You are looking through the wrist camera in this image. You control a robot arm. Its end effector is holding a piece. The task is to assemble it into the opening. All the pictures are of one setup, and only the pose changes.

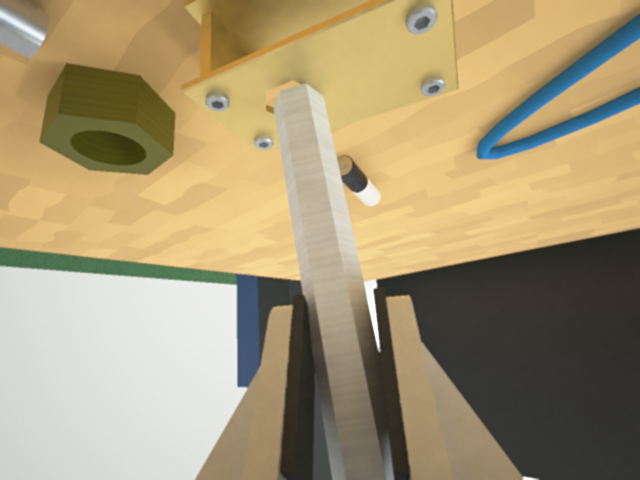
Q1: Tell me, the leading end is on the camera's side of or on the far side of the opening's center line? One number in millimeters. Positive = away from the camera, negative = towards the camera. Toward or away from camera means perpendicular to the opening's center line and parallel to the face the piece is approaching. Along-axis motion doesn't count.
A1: -0.6
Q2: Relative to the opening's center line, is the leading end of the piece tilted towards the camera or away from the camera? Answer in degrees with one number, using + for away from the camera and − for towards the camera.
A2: 2
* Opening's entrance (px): (291, 101)
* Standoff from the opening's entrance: 0.7 mm

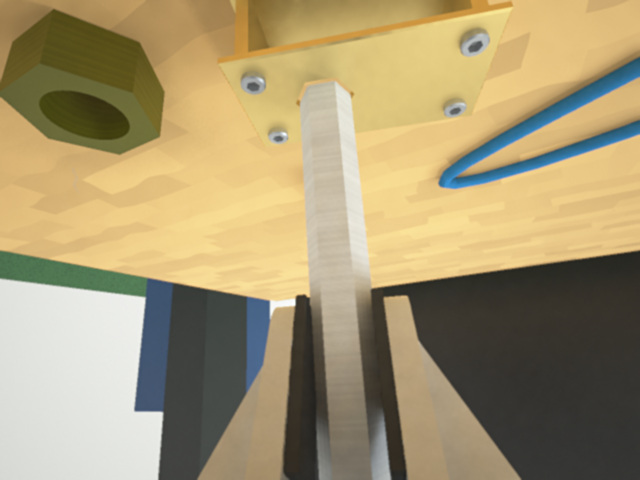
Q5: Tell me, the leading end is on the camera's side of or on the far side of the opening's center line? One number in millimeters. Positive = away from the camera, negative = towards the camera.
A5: 0.0
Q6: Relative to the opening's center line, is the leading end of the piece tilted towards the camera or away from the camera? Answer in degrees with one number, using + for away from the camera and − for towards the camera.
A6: 0
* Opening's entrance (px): (324, 98)
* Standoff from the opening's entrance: 0.1 mm

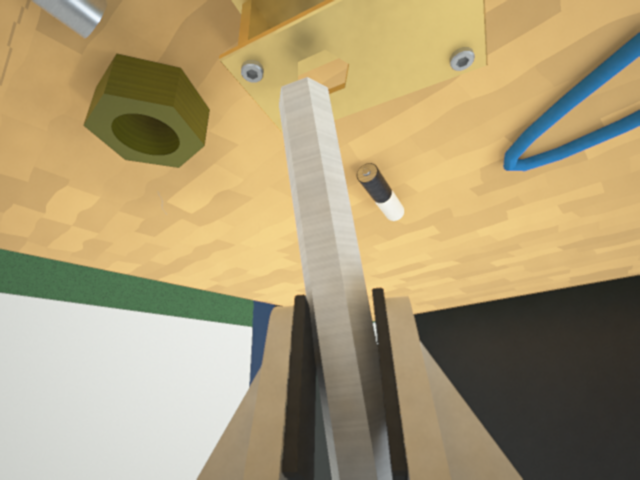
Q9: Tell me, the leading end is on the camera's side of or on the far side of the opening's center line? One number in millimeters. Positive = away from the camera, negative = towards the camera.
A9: -2.0
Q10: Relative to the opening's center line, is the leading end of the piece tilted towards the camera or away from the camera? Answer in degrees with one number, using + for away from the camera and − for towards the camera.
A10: -8
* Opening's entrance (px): (322, 75)
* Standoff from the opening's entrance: 8.7 mm

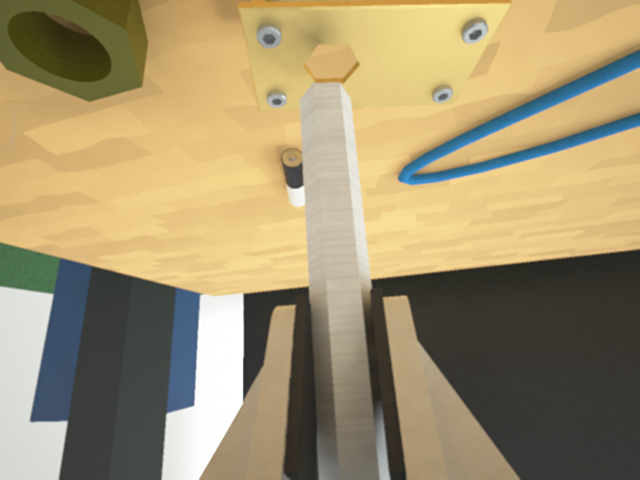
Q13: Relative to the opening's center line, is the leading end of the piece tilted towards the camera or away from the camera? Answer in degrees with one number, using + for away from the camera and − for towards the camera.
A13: 0
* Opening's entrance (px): (331, 65)
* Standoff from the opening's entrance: 9.7 mm

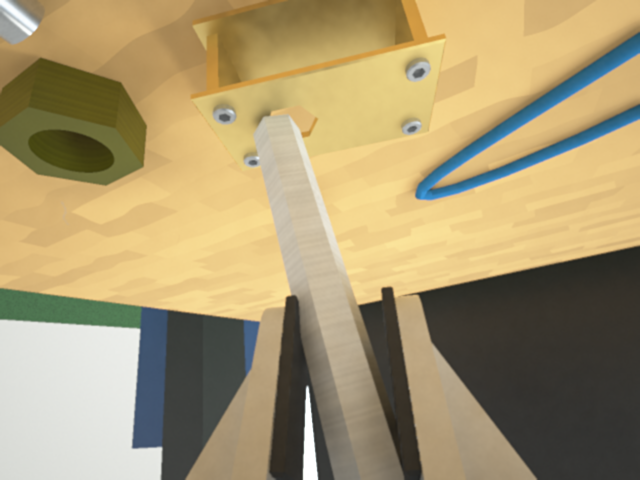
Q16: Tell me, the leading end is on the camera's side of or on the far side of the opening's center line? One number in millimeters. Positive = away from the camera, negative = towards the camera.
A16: 0.7
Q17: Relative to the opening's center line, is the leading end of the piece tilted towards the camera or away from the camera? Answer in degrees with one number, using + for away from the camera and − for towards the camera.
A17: 8
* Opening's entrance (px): (291, 124)
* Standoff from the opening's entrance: 1.2 mm

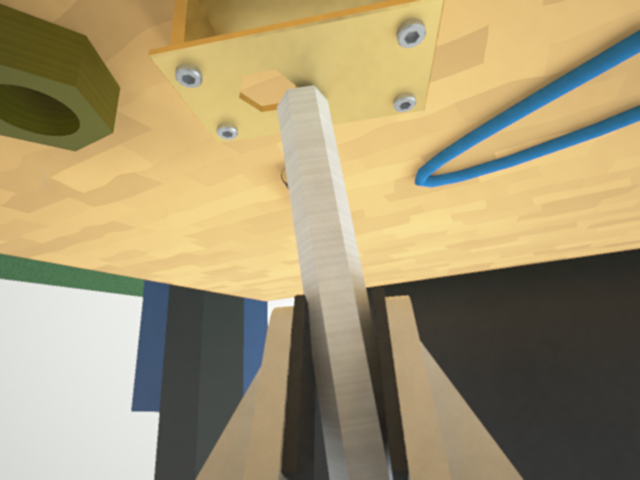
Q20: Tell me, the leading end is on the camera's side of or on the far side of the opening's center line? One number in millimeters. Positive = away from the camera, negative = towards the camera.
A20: 2.5
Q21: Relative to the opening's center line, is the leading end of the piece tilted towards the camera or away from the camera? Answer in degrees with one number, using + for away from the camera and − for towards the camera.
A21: 1
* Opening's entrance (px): (268, 92)
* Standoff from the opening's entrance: 0.9 mm

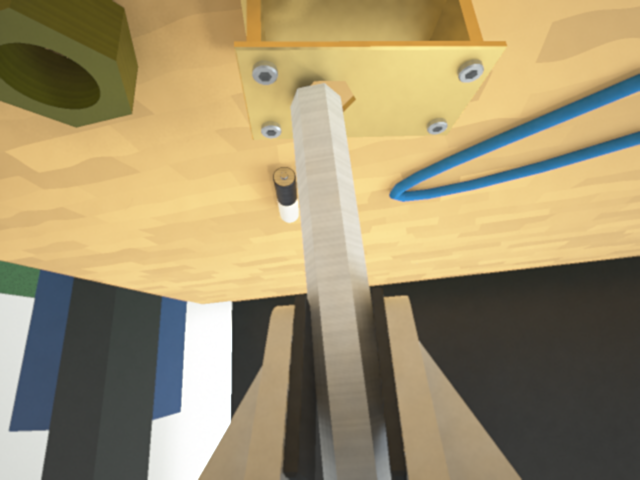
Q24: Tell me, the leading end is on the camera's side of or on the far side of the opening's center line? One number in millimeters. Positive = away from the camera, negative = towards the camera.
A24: -1.5
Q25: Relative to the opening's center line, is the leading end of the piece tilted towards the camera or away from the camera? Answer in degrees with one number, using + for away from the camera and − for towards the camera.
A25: 0
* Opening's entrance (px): (327, 100)
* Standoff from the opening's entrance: 1.4 mm
